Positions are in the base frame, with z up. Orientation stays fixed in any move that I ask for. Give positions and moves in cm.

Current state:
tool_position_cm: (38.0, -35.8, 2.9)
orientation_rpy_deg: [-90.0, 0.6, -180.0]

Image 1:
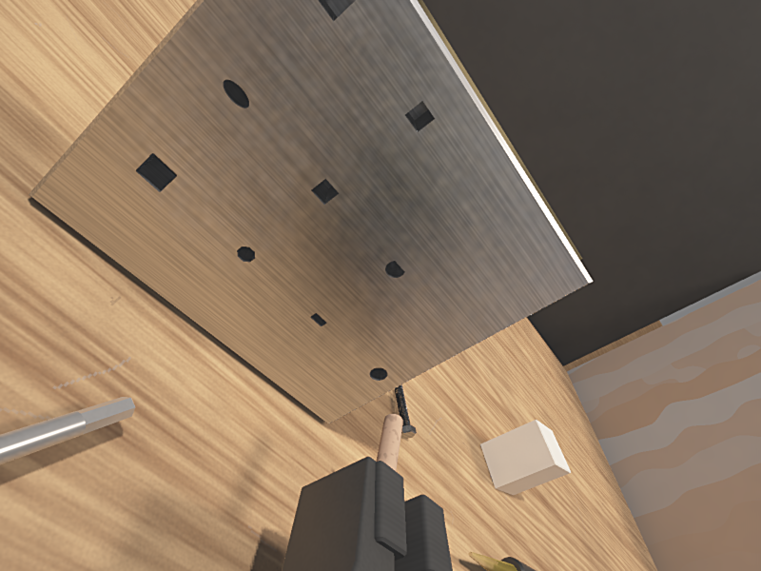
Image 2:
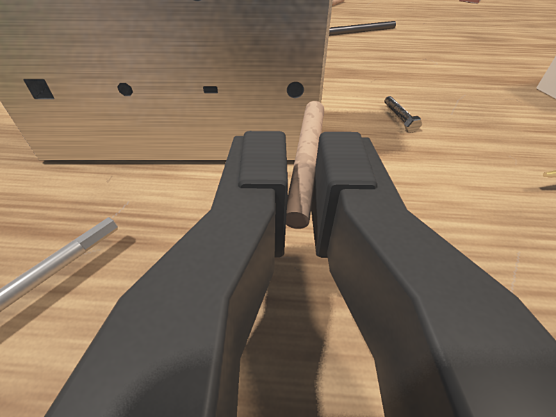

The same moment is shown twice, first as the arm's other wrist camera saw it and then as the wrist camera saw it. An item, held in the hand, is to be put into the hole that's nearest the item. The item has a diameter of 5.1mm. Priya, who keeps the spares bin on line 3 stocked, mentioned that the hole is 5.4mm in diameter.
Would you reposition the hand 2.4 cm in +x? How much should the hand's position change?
(2.4, 0.0, 0.0)
